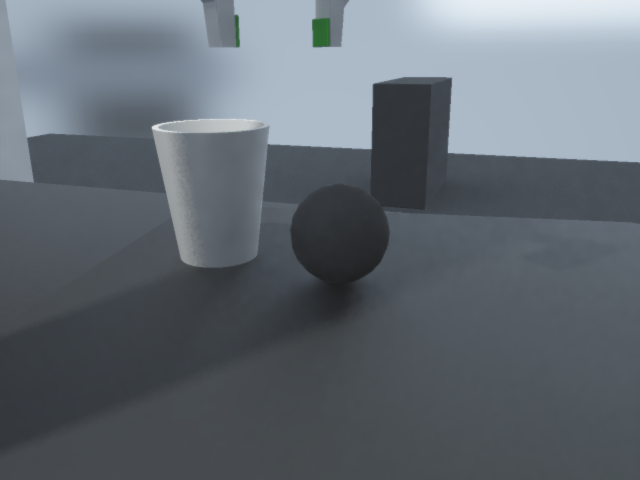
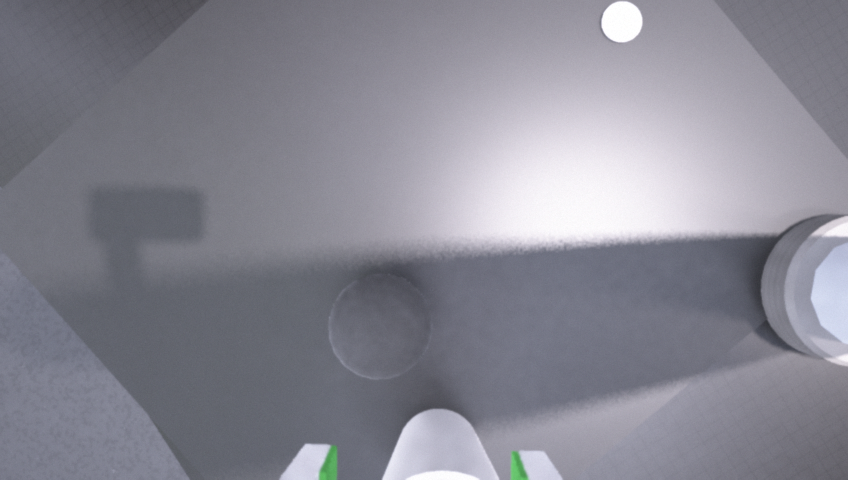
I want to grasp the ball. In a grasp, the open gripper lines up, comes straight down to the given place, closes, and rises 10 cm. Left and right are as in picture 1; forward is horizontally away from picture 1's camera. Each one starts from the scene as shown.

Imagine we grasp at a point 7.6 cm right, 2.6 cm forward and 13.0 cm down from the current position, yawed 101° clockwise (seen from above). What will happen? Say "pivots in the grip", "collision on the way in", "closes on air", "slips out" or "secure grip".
closes on air

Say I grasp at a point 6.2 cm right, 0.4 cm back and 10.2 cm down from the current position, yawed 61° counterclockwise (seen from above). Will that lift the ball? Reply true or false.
false

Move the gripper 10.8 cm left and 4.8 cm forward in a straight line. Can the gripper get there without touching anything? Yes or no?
Yes

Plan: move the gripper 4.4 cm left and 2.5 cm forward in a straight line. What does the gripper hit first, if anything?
Nothing
